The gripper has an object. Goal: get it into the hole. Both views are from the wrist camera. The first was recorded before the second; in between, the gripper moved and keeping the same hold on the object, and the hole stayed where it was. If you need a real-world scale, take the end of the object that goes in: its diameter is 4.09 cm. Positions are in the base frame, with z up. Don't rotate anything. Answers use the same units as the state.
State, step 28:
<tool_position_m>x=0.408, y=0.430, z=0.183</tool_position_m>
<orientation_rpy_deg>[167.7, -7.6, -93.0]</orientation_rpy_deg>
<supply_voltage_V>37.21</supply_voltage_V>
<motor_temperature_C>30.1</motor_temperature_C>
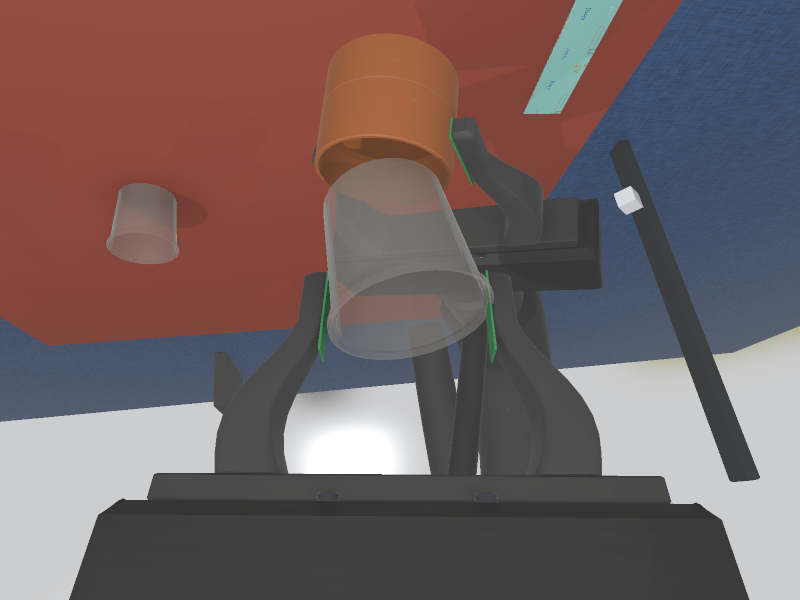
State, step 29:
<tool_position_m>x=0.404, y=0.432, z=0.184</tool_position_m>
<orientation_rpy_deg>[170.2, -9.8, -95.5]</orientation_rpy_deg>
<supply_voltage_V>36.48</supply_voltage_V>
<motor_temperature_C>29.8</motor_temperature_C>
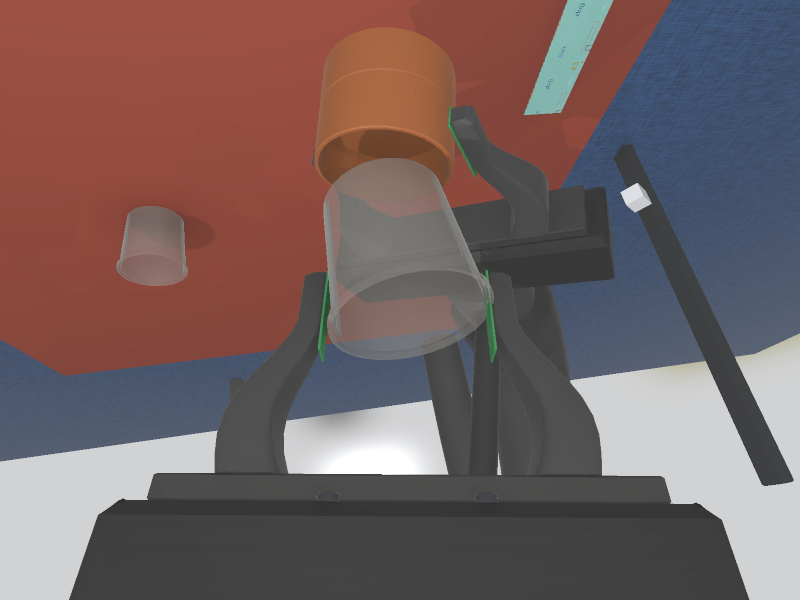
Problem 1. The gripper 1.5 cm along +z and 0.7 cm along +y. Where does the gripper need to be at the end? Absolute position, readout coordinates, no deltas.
x=0.404, y=0.439, z=0.199
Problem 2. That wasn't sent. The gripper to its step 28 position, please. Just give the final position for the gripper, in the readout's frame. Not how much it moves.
x=0.408, y=0.430, z=0.183
